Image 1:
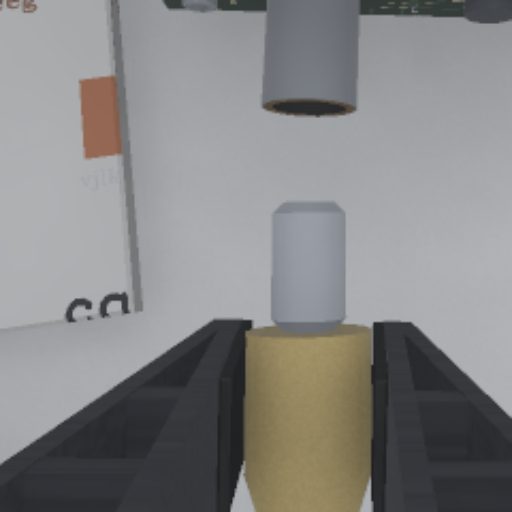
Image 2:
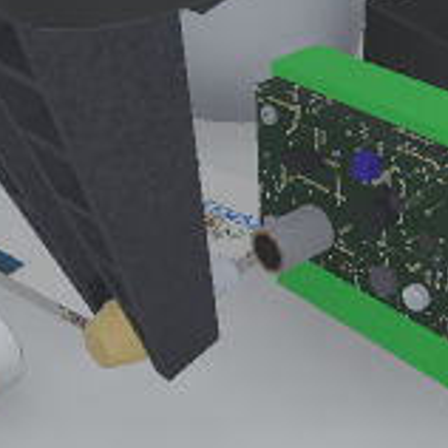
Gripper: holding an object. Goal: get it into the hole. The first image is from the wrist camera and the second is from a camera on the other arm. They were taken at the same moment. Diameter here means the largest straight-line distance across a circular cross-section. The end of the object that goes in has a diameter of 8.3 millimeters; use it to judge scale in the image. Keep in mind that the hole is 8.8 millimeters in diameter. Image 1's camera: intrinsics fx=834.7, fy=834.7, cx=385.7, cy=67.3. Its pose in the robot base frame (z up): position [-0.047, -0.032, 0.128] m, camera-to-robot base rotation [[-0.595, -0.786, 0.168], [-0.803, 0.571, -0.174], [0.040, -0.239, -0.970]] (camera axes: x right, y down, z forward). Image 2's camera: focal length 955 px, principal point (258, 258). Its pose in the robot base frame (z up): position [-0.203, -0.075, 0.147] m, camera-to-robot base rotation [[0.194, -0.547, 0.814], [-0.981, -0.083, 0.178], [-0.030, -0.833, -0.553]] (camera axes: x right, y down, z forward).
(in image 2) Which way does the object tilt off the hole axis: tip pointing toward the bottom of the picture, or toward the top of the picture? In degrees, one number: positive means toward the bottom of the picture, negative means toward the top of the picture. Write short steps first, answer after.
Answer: Tip at (230, 268)
30 mm back along its center line: (118, 335)
If it were straight, that would be at (114, 327)
The difference has a component of 9.2 px toward the bottom of the picture
At about 5.03 px/mm, that's 9.2 / 5.03 = 1.8 mm
Its rear end leans asin(1.8 / 30) = 3° that way, so its tip points toward the top of the picture
So: -3
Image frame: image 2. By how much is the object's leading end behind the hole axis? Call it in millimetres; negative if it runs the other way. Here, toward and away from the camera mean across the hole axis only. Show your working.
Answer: Image 2: tip at (230, 268), hole at (267, 251)
Image 1: tip at (308, 202), hole at (309, 108)
Let g be the gap along the axis, d the offset away from image 2's camera, and s the offset downward in image 2
s ≈ -0.4 mm
In image 2 it looks 8.8 mm out along the axis: 0.84 g + 0.55 d = 8.8
In image 1 it looks 0.4 mm across the axis (right is positive): -0.72 d + 0.69 s = 0.4
Solving: g = 11.1 mm, d = -0.9 mm
So: -0.9
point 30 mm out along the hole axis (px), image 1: (298, 377)
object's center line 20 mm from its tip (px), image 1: (308, 387)
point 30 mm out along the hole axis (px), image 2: (158, 307)
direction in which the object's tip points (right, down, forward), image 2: [0.72, -0.44, 0.53]
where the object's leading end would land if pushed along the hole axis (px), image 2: (268, 249)
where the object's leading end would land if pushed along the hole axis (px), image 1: (312, 106)
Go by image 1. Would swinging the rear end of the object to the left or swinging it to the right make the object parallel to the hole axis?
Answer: left
